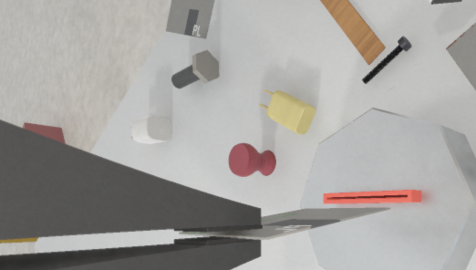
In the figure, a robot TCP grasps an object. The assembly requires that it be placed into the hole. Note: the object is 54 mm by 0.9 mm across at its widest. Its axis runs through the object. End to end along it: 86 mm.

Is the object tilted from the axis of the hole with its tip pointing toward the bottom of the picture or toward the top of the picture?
up
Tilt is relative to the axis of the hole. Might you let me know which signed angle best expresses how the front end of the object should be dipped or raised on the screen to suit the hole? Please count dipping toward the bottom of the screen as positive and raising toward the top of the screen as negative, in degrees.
+8°
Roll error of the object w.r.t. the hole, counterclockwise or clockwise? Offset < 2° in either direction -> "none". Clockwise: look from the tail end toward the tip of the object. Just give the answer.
none
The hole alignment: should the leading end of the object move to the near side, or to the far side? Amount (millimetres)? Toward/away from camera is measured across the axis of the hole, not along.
6.2 mm to the far side
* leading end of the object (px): [344, 208]
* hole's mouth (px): [363, 197]
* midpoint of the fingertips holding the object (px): [247, 231]
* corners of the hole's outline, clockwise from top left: [327, 197], [405, 194], [405, 197], [327, 199]
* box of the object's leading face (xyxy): [307, 207, 388, 209]
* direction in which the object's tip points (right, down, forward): [0.70, -0.13, 0.70]
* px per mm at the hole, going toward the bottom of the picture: 1.7
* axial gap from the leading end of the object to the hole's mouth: 28.3 mm
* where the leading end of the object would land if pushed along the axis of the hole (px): [372, 209]
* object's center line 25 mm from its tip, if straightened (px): [315, 208]
